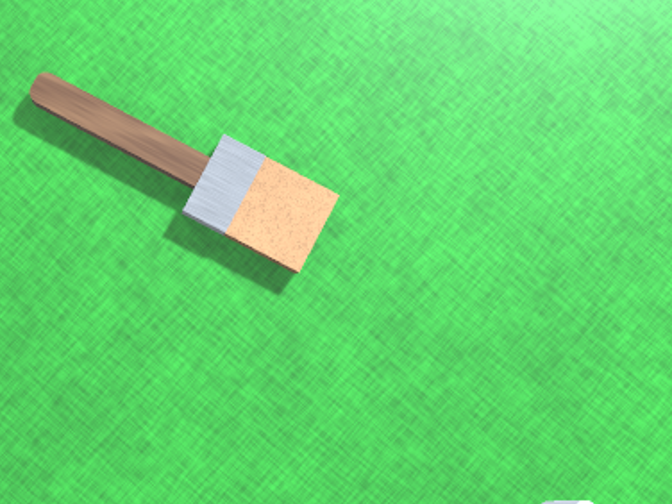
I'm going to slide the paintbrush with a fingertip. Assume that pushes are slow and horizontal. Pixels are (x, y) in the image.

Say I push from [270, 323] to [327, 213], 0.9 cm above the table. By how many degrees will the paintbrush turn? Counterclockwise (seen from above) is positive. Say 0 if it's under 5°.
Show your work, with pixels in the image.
In the image, it goes mostly up.
The center of mass is at [204, 174].
The push's line passes right of the center of mass.
Pushing up, right of the center of mass, turns it counterclockwise.
Answer: 26
